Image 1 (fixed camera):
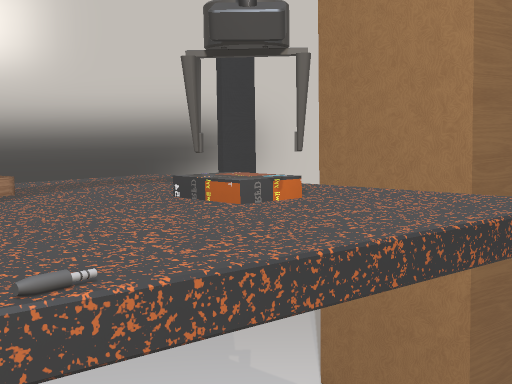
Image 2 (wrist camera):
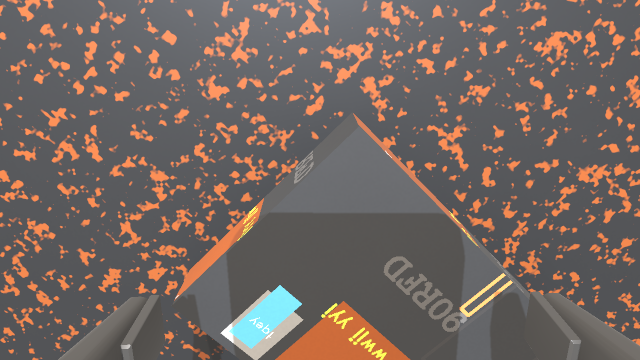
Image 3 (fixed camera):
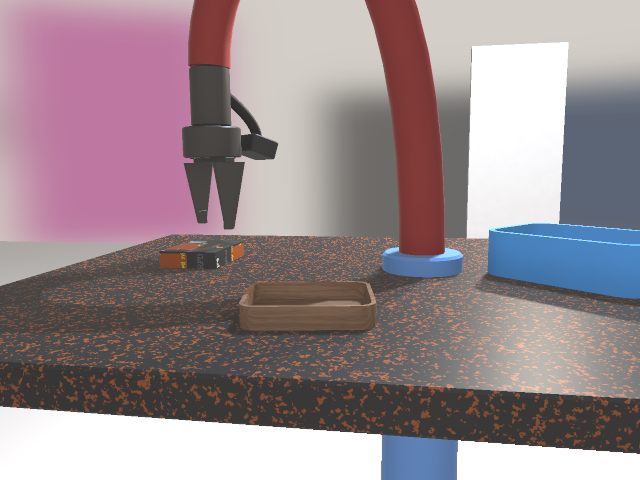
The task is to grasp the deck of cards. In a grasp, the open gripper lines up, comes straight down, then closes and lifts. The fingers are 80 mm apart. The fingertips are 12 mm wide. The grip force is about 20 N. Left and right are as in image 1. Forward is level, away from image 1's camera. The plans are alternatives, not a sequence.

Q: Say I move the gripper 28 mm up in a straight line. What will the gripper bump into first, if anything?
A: Nothing

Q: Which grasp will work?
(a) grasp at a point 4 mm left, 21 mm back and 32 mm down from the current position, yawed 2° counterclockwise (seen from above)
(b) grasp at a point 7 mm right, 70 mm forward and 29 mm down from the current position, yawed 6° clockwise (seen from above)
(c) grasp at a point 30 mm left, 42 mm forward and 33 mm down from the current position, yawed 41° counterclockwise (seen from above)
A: (c)

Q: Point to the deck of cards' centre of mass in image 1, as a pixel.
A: (235, 186)

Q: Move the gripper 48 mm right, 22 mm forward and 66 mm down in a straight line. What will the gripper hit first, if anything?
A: The deck of cards

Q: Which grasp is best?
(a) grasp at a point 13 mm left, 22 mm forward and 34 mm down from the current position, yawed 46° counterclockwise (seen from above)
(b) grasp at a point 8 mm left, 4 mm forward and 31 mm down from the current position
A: (a)

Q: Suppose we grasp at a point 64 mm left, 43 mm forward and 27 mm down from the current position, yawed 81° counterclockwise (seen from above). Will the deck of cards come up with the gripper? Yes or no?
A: No
